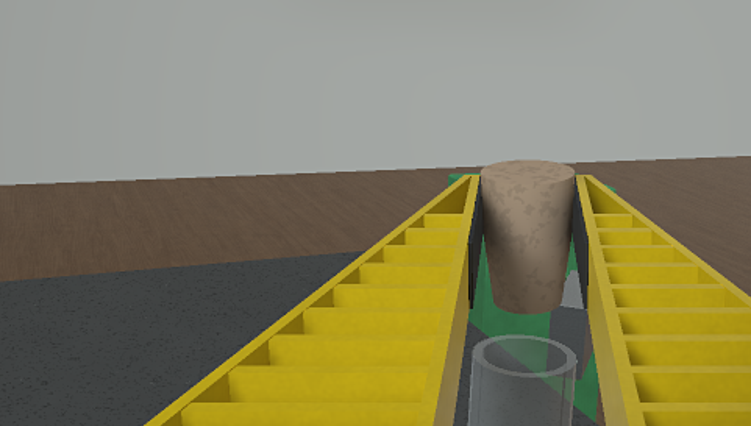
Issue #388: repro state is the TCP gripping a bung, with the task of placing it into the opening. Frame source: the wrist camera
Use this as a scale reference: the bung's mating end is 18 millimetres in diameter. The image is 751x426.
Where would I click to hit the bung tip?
(527, 300)

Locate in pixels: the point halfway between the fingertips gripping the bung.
(527, 201)

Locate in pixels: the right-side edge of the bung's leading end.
(561, 300)

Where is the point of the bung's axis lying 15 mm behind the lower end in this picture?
(527, 231)

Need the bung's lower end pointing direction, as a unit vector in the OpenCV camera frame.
[0.00, 0.98, 0.21]

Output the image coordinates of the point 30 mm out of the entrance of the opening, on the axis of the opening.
(534, 220)

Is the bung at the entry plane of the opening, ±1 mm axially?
no

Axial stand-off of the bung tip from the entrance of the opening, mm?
14.2 mm

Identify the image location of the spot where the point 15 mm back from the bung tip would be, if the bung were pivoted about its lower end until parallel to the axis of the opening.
(532, 230)

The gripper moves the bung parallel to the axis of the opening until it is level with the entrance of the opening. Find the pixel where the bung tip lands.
(522, 364)

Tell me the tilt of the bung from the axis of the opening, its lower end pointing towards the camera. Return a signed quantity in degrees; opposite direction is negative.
-3.9

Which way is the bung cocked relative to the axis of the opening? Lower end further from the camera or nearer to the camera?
further

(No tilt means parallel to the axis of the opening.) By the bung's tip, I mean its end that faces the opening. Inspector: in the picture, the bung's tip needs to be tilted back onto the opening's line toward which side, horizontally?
Left

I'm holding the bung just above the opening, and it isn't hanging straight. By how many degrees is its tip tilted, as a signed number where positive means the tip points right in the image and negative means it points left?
3.9°

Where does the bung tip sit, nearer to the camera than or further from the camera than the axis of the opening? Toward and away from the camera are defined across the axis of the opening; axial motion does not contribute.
nearer

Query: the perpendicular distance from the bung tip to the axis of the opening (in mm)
5.2
